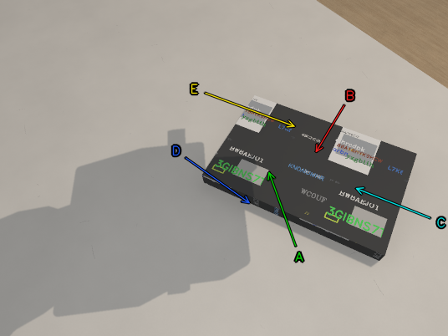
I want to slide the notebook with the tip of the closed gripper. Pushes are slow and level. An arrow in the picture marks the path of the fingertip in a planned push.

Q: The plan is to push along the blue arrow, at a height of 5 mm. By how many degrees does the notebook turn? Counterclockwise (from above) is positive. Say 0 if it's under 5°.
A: 21
